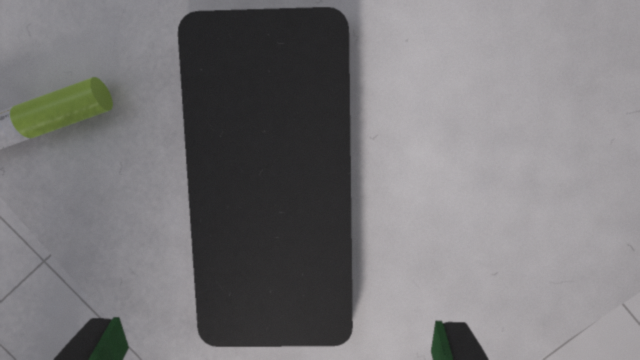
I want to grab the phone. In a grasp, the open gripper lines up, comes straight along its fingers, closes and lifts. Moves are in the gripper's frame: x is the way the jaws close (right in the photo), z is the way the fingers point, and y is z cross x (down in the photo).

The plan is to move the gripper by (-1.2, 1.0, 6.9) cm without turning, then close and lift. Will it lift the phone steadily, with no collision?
No.

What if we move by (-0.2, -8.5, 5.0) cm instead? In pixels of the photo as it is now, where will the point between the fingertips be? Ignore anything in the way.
(273, 11)

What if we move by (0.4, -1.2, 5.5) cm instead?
(300, 203)
